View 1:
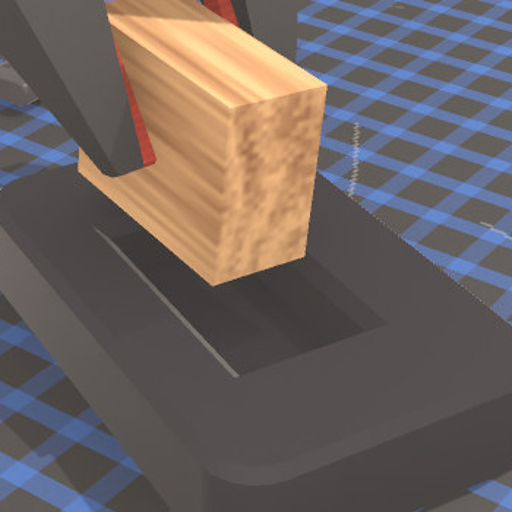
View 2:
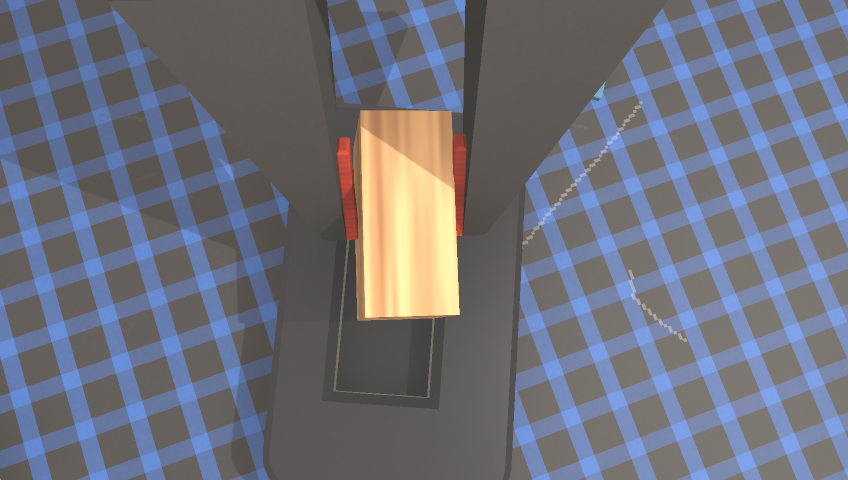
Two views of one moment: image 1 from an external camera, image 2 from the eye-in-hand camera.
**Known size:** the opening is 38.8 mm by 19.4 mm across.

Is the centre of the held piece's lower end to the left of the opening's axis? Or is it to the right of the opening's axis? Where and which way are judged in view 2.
Right
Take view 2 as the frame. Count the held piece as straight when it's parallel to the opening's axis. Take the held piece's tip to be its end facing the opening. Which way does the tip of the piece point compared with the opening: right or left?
Left
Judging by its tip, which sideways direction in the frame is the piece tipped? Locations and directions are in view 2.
Left
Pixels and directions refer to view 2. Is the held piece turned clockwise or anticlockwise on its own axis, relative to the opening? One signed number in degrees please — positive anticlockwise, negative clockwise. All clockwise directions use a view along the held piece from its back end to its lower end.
6
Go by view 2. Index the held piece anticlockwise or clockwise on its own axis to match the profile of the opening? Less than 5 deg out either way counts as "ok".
Clockwise
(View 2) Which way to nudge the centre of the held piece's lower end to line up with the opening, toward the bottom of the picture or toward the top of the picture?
Down
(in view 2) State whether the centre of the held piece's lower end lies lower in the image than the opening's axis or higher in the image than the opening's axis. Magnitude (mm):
Higher, 13.2 mm
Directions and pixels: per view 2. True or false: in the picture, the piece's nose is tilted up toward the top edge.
True
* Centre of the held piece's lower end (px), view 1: x=187, y=212
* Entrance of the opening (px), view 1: x=232, y=271
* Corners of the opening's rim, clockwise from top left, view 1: x=109, y=227, x=225, y=194, x=367, y=320, x=240, y=364
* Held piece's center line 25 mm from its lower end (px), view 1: x=201, y=56
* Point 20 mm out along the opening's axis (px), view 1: x=231, y=145
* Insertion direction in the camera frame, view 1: [-0.01, 0.87, 0.49]
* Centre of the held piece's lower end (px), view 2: x=394, y=232
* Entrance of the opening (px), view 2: x=389, y=298
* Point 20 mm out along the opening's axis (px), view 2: x=389, y=287
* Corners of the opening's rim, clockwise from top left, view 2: x=350, y=202, x=442, y=209, x=429, y=398, x=332, y=391
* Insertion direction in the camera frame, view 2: [-0.05, 0.17, 0.98]
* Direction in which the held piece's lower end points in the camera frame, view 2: [-0.13, 0.12, 0.98]
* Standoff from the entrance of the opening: 2.8 mm
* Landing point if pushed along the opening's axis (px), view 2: x=394, y=235
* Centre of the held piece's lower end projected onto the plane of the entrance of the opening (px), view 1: x=188, y=229
